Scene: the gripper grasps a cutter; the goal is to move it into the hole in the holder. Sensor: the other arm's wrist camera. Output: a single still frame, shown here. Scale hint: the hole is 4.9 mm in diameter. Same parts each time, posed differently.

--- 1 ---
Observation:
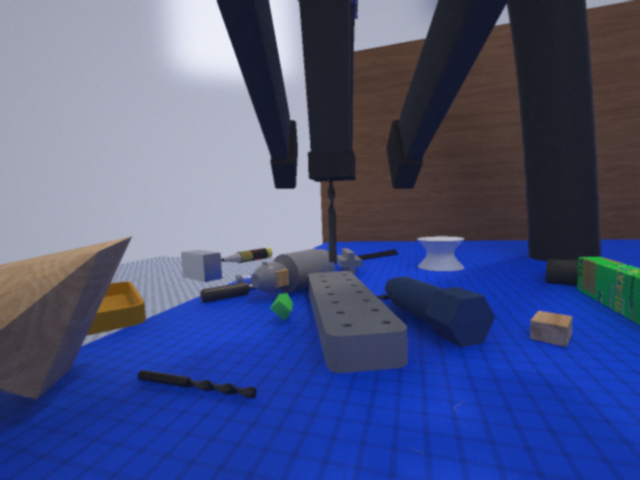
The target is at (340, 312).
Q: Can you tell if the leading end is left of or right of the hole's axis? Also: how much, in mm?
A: left, 3 mm
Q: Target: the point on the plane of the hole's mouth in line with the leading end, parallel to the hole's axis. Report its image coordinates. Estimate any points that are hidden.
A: (334, 315)

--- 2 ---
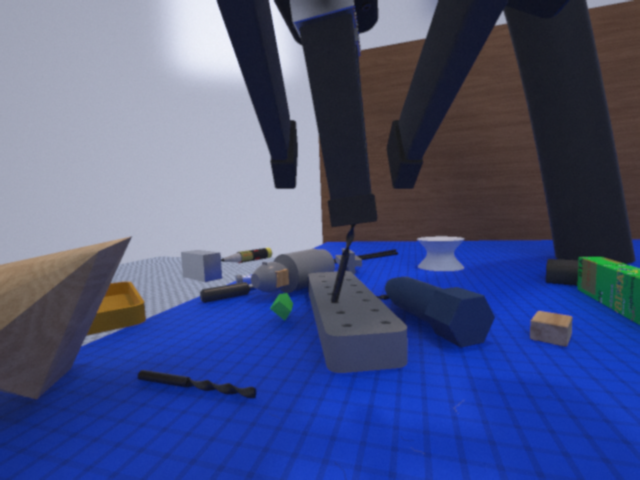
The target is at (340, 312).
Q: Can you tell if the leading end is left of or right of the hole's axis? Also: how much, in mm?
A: left, 3 mm
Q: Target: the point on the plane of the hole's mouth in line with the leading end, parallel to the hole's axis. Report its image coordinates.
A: (334, 312)

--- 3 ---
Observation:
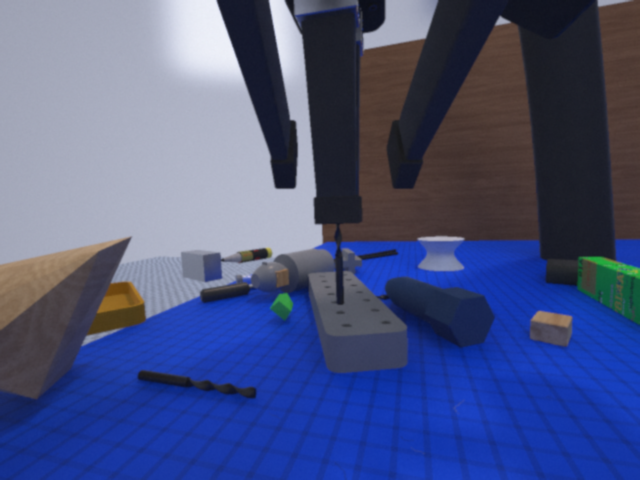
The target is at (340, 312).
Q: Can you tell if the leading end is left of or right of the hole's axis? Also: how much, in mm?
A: 0 mm
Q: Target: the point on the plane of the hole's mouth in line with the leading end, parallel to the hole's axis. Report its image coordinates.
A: (340, 312)

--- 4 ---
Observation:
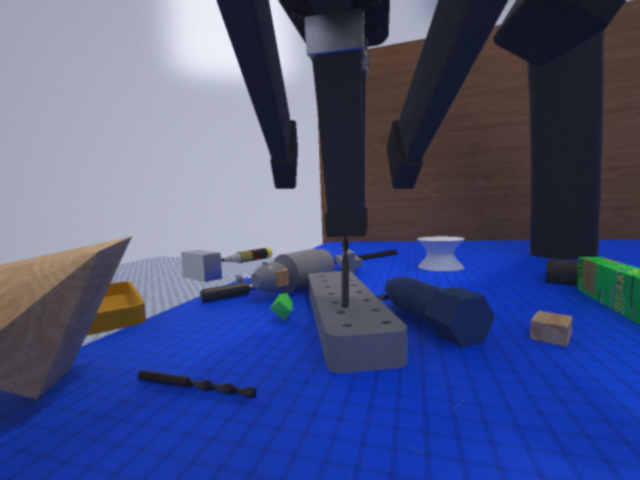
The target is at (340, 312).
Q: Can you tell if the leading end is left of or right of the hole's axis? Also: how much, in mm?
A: right, 3 mm
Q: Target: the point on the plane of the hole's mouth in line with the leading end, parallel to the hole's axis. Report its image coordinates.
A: (345, 311)

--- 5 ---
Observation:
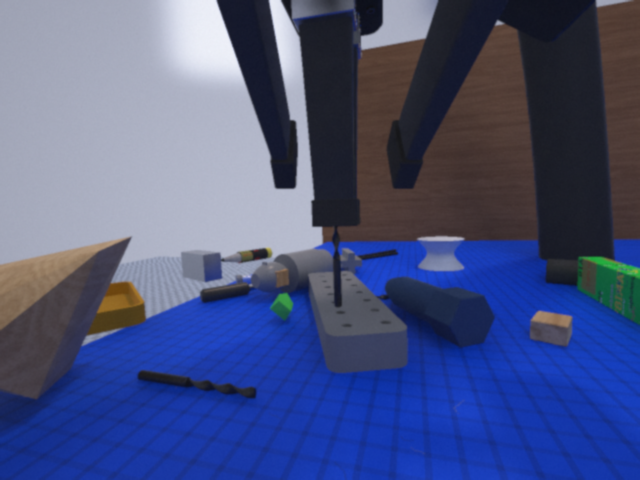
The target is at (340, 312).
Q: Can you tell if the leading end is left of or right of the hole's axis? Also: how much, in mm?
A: left, 1 mm
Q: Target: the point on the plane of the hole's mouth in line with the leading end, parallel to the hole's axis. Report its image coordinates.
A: (338, 312)

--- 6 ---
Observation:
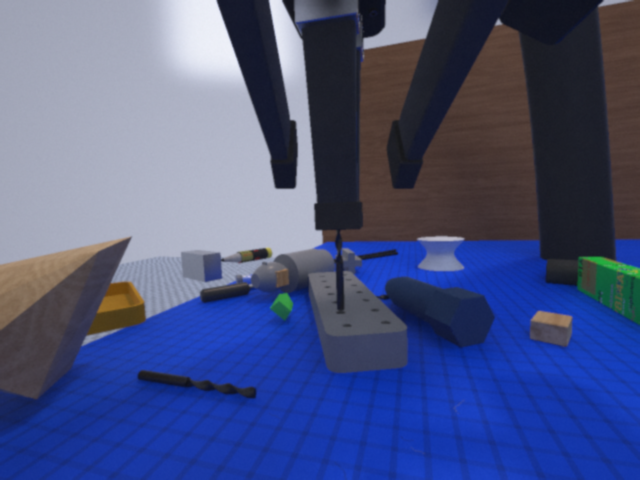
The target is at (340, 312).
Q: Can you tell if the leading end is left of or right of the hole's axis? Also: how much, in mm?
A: 0 mm
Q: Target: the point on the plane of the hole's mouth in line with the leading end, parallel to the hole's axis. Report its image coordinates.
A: (340, 312)

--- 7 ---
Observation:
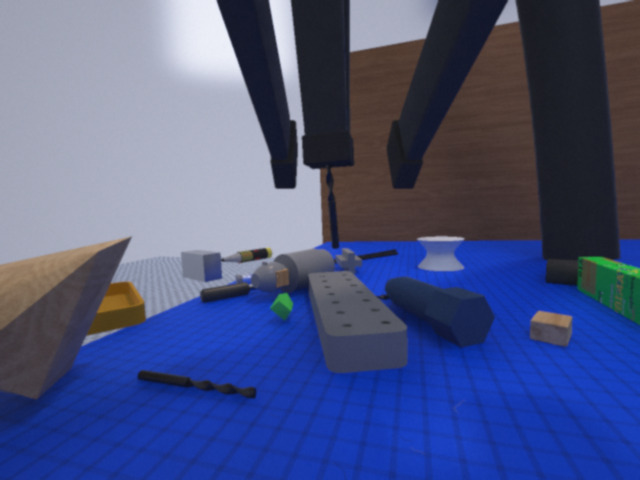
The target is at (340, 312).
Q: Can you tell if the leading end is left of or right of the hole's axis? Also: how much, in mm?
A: left, 2 mm
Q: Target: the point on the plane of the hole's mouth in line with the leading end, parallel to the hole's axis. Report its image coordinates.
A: (337, 309)

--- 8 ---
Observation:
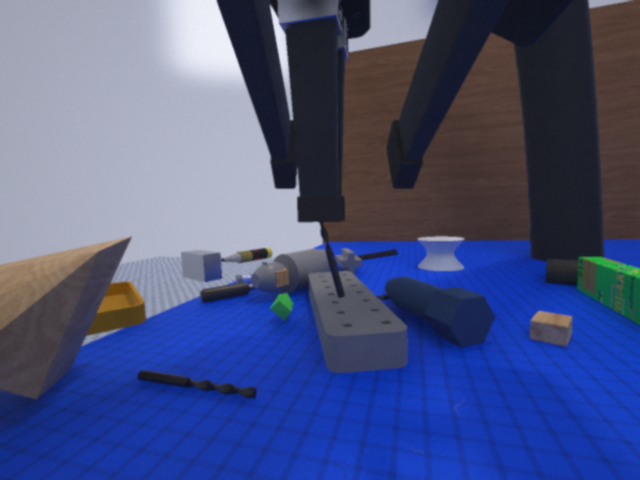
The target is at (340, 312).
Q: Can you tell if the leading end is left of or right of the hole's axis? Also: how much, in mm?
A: right, 1 mm
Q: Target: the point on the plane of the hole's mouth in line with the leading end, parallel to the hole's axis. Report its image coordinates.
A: (342, 307)
